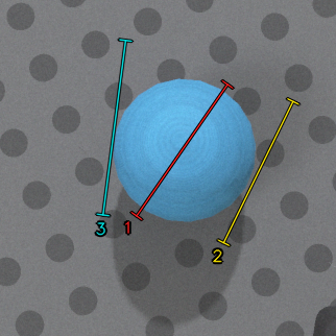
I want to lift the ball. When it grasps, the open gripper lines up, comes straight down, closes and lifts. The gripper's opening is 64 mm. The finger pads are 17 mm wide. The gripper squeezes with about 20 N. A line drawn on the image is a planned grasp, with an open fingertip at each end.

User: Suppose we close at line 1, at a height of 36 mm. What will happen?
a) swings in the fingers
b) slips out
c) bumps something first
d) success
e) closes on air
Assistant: d
